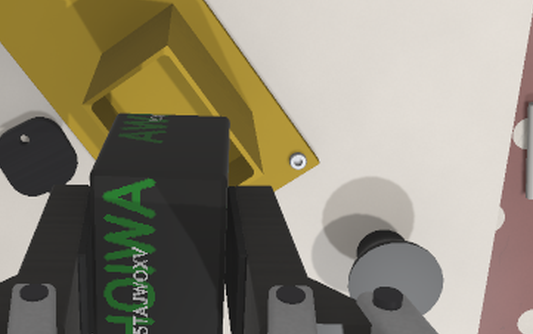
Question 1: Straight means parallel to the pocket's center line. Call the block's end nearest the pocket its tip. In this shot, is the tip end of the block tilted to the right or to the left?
It's tilted to the right.

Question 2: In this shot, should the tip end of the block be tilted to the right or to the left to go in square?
It should be tilted to the left.

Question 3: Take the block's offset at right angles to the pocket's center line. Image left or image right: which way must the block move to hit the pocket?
Image left

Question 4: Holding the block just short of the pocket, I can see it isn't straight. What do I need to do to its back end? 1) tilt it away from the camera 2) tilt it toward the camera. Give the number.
1

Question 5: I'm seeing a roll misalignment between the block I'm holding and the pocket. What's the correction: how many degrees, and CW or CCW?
36° CCW

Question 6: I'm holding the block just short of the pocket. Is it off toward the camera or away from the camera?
It's off toward the camera.

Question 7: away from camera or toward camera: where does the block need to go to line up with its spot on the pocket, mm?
away from camera, 1.0 mm
